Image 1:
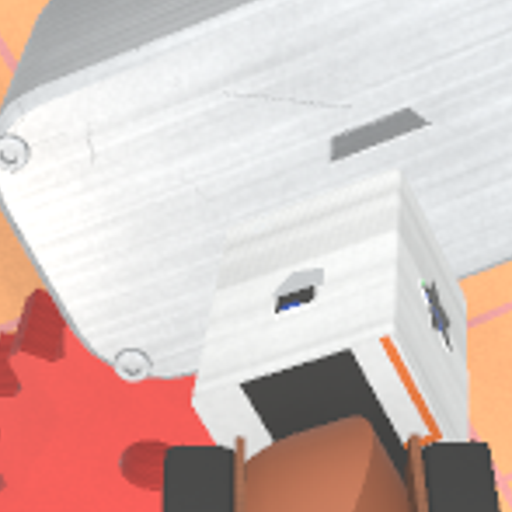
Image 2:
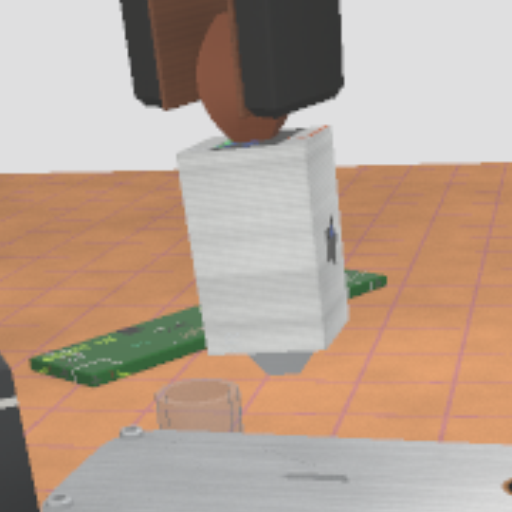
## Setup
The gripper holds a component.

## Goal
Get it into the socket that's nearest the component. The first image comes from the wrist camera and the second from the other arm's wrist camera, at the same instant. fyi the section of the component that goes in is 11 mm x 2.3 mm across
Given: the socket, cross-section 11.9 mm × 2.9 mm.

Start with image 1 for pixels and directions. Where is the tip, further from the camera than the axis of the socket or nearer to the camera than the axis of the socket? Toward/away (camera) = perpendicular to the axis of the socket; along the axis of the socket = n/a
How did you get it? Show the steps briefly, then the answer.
Image 1: tip at (350, 235), socket at (375, 134)
Image 2: tip at (285, 373), socket at (315, 475)
Let g be the gap along the axis, d the offset away from image 1's camera, and s the offset to the right in image 1
s ≈ -3.2 mm
In image 1 it looks 10.3 mm out along the axis: 0.46 g + 0.89 d + 0.02 s = 10.3
In image 2 it looks 16.3 mm out along the axis: 0.92 g - 0.31 d - 0.22 s = 16.3
Solving: g = 17.8 mm, d = 2.5 mm
So: further
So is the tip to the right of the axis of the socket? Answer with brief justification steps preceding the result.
Tip at (350, 235), socket at (375, 134)
Gap along the axis ≈ 17.7 mm
Pushed straight in, it lands at (348, 155)
Its miss has a component of 28.2 px to the left
Scale that way ≈ 8.94 px/mm
Offset = 28.2 / 8.94 = 3.2 mm
So: no
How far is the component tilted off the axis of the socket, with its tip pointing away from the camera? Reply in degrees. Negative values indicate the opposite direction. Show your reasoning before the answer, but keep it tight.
If it were straight, the component would be seen about 31° from end-on
It's seen about 32° from end-on
Its rear end leans 32 - 31 = 1° further from the camera, so its tip points nearer to the camera
So: -1
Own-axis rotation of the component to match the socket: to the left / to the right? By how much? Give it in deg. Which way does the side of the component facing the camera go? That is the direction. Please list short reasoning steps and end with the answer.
Across its tip, its midline runs from (327, 243) to (372, 227)
Matched to the socket, that would run from (327, 242) to (372, 227)
So it's rolled about 1° to the left
So: 1 degree right
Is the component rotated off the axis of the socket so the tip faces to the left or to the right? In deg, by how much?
3 degrees right
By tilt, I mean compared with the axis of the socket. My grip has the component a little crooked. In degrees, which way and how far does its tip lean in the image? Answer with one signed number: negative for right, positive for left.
-3°
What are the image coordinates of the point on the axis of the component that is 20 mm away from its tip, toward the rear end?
(340, 348)
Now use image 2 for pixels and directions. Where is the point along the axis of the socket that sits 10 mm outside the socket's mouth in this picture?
(312, 418)
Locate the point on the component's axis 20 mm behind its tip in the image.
(268, 241)
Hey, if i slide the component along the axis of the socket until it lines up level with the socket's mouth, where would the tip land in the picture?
(291, 477)
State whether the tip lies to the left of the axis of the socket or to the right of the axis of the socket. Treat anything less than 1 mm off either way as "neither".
left
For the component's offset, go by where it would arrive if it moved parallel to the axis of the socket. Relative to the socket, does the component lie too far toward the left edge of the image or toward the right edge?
It lies too far toward the left edge.
